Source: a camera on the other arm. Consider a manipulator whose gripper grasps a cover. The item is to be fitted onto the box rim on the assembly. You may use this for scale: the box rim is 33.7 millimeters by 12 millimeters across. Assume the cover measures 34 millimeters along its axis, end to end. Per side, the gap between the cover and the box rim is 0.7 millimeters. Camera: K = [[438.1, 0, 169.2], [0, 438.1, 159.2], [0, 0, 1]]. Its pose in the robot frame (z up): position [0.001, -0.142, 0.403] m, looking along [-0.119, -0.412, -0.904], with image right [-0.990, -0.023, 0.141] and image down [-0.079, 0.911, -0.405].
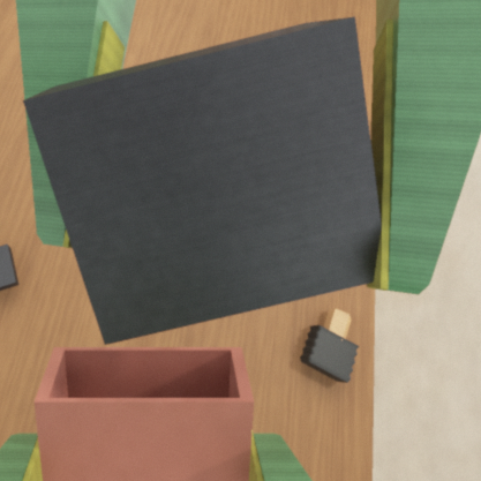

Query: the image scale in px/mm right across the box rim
6.0
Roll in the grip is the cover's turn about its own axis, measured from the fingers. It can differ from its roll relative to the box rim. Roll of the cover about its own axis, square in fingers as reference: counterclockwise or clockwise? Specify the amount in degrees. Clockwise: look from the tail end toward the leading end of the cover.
counterclockwise, 17.4 degrees
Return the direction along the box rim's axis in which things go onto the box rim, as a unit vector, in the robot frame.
[-0.11, 0.76, -0.64]
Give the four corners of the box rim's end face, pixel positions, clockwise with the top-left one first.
(53,347), (241,347), (254,401), (34,401)
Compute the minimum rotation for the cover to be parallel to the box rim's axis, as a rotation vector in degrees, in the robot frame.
[-2, -9, -10]
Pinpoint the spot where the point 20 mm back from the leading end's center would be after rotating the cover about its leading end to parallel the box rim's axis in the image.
(240,151)
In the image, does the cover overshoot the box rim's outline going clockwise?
No.
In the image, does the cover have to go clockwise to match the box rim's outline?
Yes.
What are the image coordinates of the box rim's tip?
(146,372)
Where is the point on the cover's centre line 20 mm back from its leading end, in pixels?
(205,155)
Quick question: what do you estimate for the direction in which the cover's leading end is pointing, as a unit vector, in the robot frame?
[-0.34, 0.74, -0.58]
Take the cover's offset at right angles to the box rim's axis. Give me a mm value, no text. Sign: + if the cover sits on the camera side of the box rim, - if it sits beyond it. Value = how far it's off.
1.5
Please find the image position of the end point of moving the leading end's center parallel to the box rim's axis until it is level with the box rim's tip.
(229,382)
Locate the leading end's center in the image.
(234,280)
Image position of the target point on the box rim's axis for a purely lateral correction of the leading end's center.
(144,273)
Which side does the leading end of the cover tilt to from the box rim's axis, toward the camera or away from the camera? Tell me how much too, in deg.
toward, 0.1 degrees
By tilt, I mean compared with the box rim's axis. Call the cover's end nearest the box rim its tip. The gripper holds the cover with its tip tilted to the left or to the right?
The tip is tilted to the right.
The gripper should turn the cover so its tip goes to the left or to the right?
So the tip goes to the left.
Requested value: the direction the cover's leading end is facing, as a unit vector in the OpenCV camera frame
[0.24, 0.94, 0.26]
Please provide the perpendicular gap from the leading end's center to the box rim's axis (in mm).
13.8 mm
